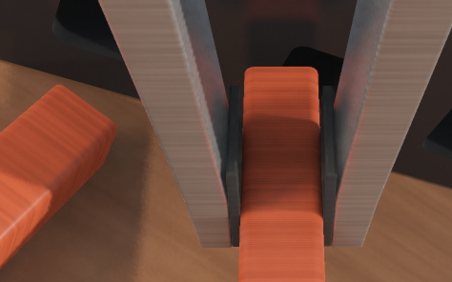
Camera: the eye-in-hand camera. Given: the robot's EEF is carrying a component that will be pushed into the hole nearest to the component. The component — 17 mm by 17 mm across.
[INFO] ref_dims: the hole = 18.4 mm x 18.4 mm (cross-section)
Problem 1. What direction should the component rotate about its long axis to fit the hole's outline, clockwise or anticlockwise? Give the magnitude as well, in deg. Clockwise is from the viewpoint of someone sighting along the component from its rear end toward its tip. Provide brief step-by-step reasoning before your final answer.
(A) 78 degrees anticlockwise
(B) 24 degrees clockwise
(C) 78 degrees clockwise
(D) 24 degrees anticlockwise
Across its tip, its midline runs from (245, 92) to (317, 92)
Matched to the hole, that would run from (248, 82) to (313, 102)
So it's rolled about 24° anticlockwise
=> B

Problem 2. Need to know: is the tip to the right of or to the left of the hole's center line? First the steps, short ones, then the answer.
Tip at (281, 92), hole at (314, 79)
Gap along the axis ≈ 8.2 mm
Pushed straight in, it lands at (281, 67)
Its miss has a component of 33.2 px to the left
Scale that way ≈ 4.07 px/mm
Offset = 33.2 / 4.07 = 8.2 mm
=> Left

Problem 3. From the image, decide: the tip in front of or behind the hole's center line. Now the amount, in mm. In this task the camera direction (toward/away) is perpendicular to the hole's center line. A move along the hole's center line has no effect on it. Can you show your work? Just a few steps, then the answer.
Tip at (281, 92), hole at (314, 79)
Gap along the axis ≈ 8.2 mm
Pushed straight in, it lands at (281, 67)
Its miss has a component of 12.4 px toward the viewer
Scale that way ≈ 2.92 px/mm
Offset = 12.4 / 2.92 = 4.2 mm
=> In front, 4.2 mm
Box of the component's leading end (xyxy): [244, 66, 318, 116]
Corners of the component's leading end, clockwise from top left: (244, 66), (318, 66), (315, 116), (246, 116)
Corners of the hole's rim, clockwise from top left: (296, 43), (364, 65), (331, 112), (265, 92)
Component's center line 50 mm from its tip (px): (281, 270)
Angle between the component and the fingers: 90 degrees
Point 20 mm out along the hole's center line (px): (316, 141)
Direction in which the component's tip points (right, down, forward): [-0.01, -0.83, 0.55]
